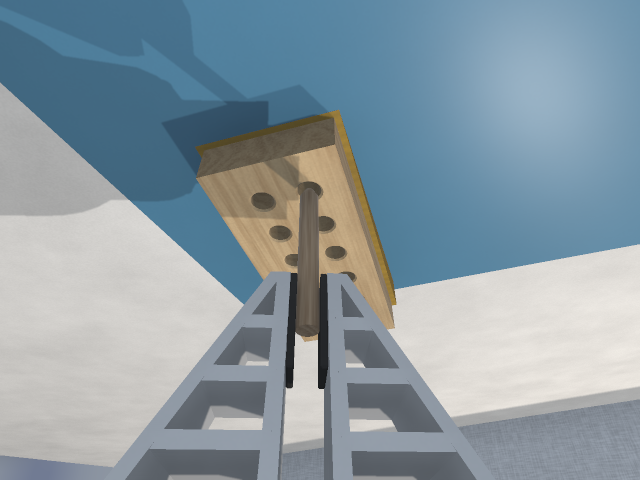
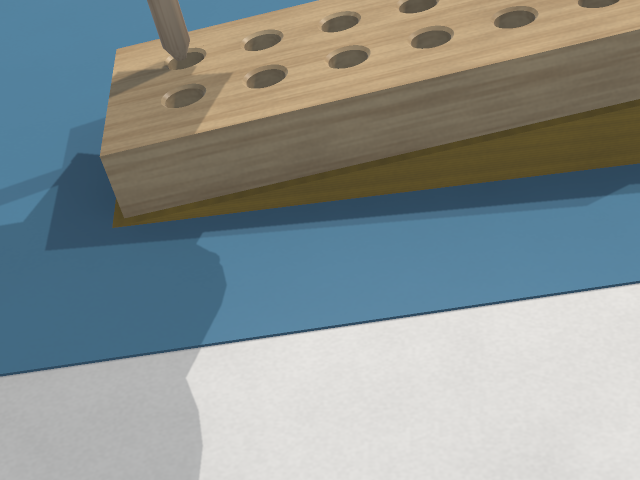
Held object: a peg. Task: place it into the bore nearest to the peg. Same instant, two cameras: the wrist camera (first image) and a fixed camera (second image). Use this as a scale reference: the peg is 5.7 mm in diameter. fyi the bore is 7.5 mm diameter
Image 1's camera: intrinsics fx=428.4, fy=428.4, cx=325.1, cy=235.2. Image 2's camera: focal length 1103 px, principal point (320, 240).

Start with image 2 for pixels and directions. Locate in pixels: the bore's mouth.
(185, 58)

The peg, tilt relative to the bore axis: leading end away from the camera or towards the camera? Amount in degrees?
0°

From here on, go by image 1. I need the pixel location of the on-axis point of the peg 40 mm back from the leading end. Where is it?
(307, 298)

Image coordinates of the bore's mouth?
(309, 191)

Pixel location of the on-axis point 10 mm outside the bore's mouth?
(308, 214)

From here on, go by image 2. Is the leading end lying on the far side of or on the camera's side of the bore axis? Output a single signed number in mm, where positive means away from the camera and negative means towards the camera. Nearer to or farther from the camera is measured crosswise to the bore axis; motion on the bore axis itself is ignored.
0

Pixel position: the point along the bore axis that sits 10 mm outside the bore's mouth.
(170, 12)

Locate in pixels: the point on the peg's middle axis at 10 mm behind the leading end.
(166, 12)

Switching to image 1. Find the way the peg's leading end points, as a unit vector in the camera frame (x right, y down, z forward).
[-0.02, -0.74, 0.67]

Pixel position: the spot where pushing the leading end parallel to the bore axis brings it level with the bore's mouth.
(309, 190)

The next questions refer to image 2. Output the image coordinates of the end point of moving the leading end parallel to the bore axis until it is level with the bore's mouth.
(181, 58)

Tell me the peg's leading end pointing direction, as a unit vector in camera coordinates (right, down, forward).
[0.21, 0.79, 0.57]

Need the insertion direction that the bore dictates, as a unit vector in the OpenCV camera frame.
[0.21, 0.79, 0.58]

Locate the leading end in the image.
(181, 58)

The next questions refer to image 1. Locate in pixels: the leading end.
(309, 190)

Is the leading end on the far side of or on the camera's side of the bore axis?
Camera's side

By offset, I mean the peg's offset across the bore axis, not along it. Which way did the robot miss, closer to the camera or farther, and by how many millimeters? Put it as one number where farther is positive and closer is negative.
-1 mm
